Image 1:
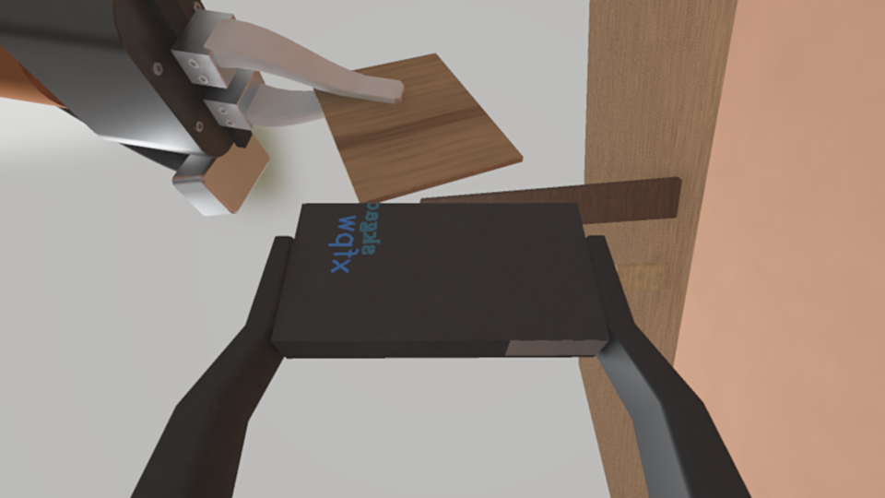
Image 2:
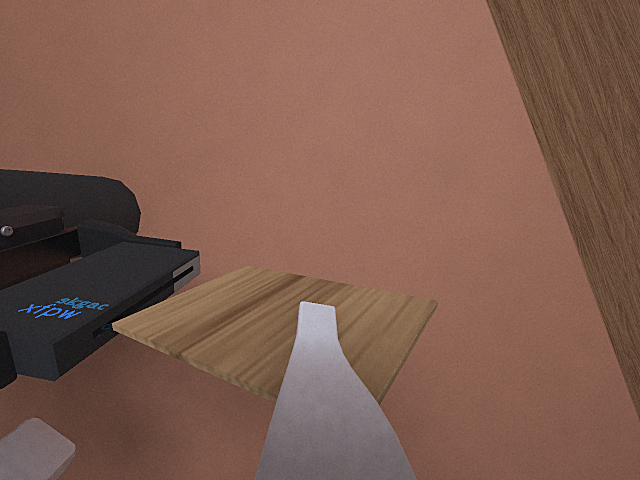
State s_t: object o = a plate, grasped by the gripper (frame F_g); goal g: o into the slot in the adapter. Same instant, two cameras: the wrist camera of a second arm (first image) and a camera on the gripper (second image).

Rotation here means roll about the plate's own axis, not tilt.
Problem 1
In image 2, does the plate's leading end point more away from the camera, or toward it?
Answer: Away

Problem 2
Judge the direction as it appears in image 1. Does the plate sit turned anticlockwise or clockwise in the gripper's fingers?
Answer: Clockwise

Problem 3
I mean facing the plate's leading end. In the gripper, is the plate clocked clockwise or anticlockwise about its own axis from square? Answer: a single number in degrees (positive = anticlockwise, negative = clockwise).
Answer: -3.5
